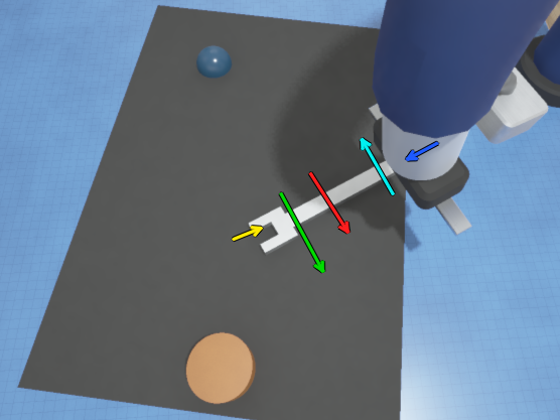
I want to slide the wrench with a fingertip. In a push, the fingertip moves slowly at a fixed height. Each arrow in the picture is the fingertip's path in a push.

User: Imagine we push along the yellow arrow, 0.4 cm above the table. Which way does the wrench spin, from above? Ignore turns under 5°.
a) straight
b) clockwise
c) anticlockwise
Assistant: a
